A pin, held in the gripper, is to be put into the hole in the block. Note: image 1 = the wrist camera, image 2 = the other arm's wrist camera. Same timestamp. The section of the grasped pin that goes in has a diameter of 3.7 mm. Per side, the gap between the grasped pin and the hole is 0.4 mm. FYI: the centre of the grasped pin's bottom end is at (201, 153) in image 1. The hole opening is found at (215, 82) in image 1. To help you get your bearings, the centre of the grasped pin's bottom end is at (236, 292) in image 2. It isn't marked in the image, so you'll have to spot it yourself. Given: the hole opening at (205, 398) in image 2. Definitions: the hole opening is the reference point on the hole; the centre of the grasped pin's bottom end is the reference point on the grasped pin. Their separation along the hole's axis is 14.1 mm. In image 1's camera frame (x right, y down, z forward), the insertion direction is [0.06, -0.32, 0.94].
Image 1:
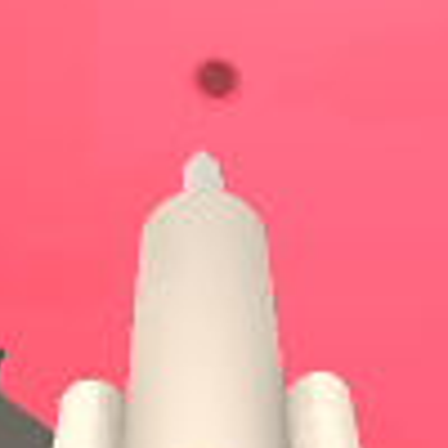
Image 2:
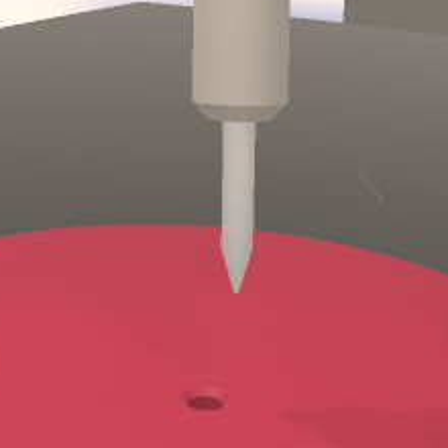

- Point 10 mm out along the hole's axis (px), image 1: (205, 112)
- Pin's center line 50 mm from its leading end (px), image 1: (206, 414)
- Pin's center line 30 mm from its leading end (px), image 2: (241, 41)
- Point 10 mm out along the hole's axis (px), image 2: (209, 325)
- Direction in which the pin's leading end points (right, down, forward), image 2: [-0.02, 0.99, 0.16]
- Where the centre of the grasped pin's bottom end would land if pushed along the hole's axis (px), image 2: (229, 396)
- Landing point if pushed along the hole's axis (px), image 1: (217, 107)
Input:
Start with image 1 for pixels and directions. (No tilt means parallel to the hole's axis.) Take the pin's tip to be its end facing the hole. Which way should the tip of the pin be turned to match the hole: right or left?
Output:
Right
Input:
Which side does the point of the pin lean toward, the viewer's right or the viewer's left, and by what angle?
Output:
The viewer's left, 7.0°
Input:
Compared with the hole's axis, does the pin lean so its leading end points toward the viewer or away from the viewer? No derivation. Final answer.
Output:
Away
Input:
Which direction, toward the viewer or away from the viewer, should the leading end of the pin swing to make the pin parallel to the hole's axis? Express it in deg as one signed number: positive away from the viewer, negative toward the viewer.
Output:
-3.0
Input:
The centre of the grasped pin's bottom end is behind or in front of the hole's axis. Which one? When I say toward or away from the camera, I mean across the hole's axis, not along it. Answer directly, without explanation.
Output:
Behind
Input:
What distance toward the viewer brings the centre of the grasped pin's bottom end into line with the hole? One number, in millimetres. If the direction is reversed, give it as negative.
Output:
2.9
